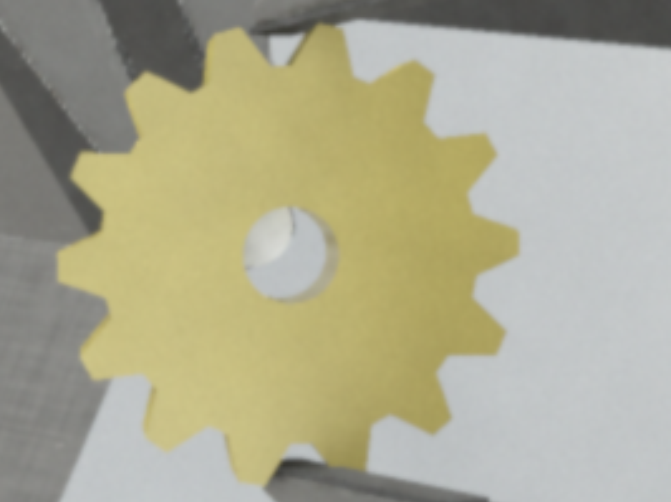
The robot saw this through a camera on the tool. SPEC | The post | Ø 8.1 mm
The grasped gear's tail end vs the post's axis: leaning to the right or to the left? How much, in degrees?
Right, 2°
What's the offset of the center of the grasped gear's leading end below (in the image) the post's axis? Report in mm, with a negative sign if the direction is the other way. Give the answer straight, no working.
2.5
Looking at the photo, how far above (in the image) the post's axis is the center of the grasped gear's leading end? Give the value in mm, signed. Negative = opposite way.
-2.5
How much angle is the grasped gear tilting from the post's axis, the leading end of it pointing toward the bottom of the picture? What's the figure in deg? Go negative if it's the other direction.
-1
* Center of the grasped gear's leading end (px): (280, 251)
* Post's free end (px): (252, 226)
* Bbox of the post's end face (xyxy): [212, 186, 292, 265]
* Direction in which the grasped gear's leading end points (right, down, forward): [-0.07, -0.01, 1.00]
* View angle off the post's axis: 4°
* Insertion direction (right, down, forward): [-0.04, 0.01, 1.00]
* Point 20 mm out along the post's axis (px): (267, 226)
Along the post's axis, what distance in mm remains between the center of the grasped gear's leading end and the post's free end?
Unclear when looking along the axis: roughly 0 to 11 mm. A look from the side would help.
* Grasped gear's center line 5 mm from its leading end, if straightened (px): (284, 252)
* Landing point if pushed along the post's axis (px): (277, 251)
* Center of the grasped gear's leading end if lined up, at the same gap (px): (254, 226)
